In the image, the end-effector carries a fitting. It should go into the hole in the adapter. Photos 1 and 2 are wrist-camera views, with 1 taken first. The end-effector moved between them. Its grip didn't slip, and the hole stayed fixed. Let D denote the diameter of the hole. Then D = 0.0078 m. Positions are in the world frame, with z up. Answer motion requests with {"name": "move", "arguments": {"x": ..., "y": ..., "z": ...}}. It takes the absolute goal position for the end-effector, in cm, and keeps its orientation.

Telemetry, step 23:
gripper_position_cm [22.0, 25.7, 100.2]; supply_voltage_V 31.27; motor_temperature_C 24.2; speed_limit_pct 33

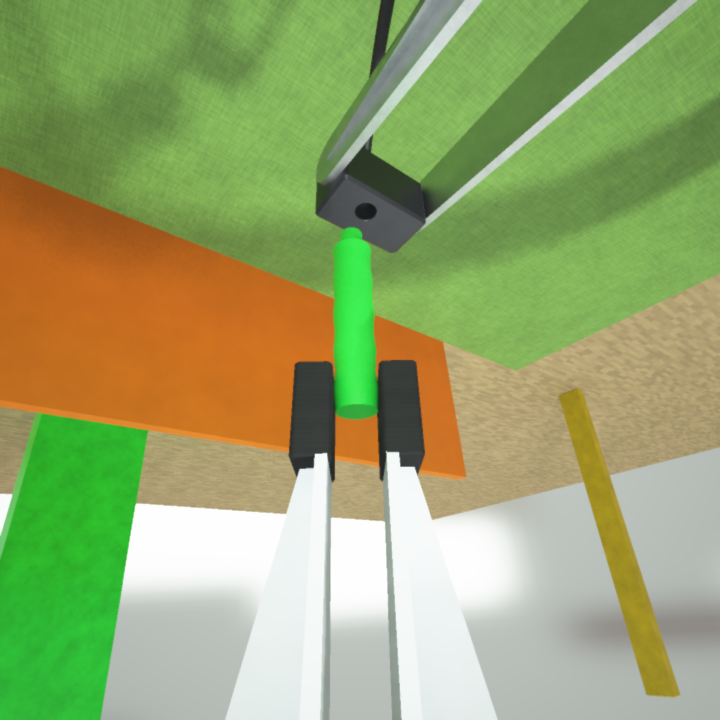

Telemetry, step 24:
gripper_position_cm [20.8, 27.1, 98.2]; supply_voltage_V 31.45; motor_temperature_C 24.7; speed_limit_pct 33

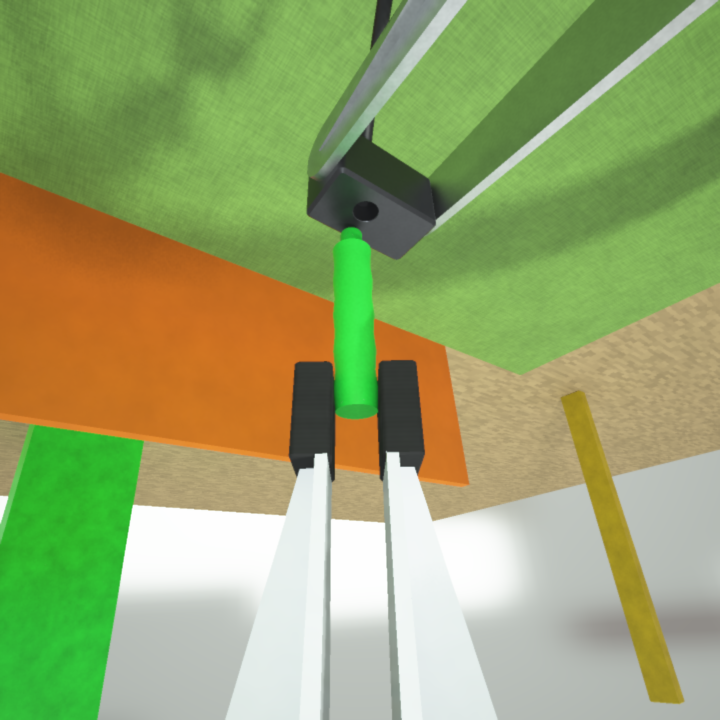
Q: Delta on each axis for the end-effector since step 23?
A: [-1.2, 1.4, -2.0]

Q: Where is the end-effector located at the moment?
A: [20.8, 27.1, 98.2]
